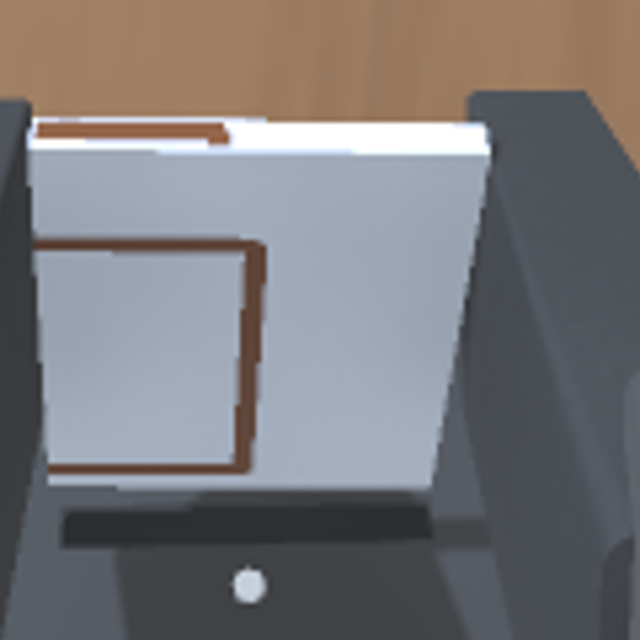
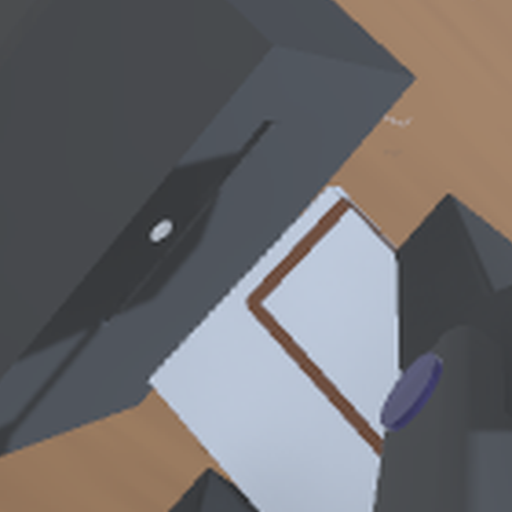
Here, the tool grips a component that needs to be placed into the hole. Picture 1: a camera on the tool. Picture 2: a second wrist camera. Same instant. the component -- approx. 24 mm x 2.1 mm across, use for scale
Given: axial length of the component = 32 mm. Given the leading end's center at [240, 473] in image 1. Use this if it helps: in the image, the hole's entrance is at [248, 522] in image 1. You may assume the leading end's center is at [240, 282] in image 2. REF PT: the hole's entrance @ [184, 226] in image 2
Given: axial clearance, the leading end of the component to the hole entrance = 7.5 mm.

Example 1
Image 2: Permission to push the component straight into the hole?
Not yet. Swing the component's rear end 2° to the near side, pivoting on its leading end. Move the component 0.9 mm to the far side. Then guide it straight in.
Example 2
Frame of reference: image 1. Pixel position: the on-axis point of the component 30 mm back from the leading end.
[259, 159]
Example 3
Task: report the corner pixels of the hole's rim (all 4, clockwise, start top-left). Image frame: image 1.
[65, 508], [429, 500], [433, 537], [62, 545]
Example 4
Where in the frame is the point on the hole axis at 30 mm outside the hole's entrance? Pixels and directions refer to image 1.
[243, 246]
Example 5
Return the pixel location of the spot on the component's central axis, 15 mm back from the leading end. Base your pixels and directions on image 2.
[357, 413]
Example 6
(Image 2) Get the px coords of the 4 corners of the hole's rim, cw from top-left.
[264, 123], [276, 123], [110, 323], [95, 327]
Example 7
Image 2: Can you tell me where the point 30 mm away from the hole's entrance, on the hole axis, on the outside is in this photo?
[424, 476]
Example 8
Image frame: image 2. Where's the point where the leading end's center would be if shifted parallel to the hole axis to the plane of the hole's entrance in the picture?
[183, 223]
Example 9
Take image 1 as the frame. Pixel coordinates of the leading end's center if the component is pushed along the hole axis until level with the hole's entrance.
[241, 533]
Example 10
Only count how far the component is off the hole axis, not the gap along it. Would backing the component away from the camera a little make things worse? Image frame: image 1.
No
